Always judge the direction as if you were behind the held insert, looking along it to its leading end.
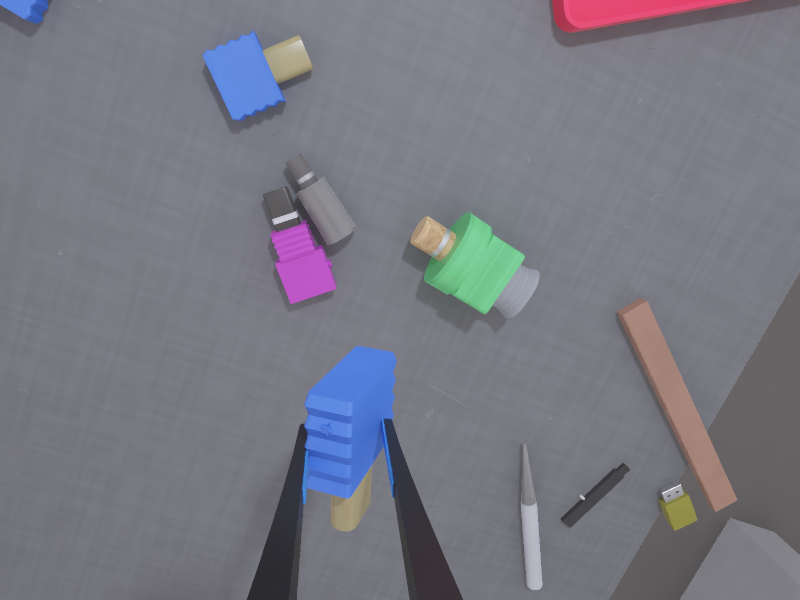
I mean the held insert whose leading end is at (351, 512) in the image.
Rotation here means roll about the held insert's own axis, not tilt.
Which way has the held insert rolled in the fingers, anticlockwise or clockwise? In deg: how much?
25° clockwise
